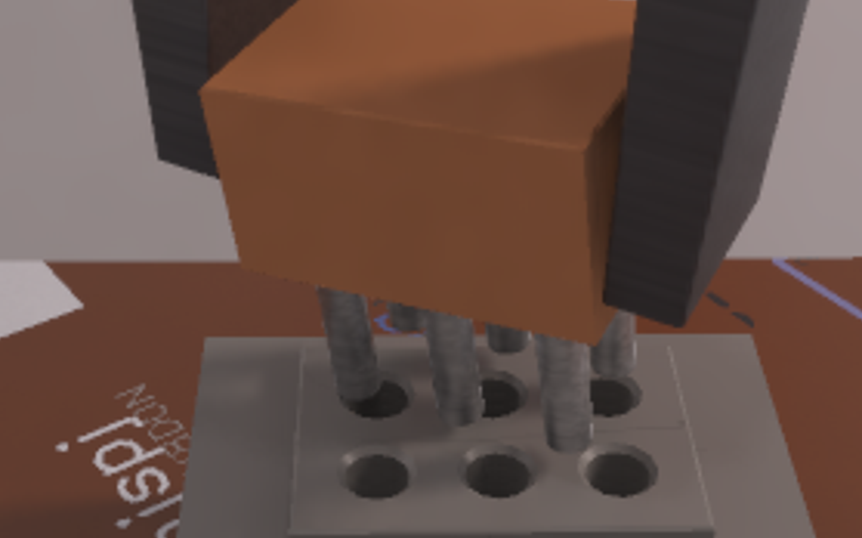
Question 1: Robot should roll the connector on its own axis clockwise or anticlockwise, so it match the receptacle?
anticlockwise
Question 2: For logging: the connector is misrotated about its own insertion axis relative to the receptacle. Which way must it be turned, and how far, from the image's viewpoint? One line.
counterclockwise 28 degrees
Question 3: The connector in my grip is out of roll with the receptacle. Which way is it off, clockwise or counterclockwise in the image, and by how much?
Clockwise, by 28°.
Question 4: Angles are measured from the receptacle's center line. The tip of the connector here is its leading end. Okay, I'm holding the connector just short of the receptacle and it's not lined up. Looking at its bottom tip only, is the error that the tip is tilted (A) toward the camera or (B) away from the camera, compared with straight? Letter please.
B
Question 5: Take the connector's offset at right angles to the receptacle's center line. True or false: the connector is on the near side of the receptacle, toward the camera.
False
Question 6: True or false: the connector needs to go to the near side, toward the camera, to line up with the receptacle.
True
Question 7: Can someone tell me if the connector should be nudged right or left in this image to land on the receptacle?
It should be nudged right.
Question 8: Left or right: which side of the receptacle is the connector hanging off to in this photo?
left
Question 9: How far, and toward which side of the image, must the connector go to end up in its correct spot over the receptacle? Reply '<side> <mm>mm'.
right 1.2mm
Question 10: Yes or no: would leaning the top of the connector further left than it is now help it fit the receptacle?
no
